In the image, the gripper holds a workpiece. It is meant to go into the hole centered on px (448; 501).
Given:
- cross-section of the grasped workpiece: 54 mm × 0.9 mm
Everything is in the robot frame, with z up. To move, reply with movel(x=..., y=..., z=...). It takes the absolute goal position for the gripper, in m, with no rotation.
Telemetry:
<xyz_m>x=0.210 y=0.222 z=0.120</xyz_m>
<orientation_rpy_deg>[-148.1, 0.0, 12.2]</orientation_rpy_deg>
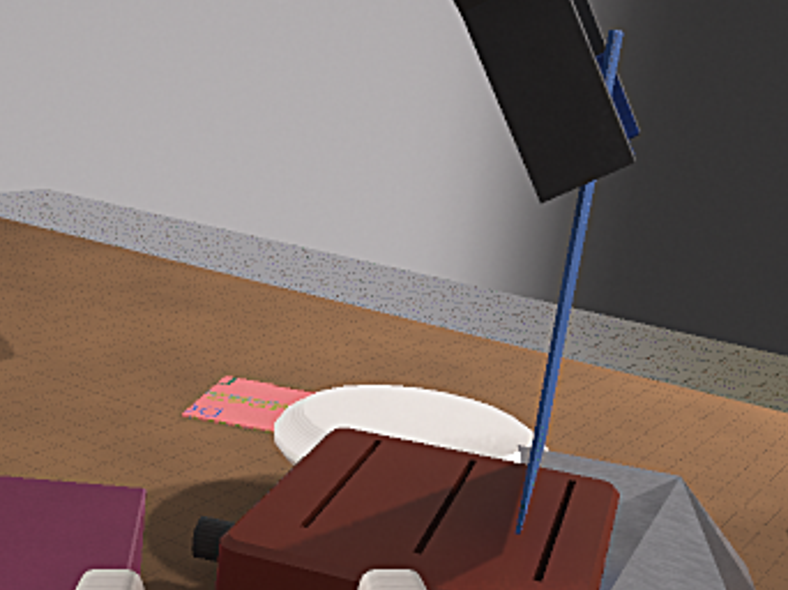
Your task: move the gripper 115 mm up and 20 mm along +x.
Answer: movel(x=0.230, y=0.222, z=0.235)
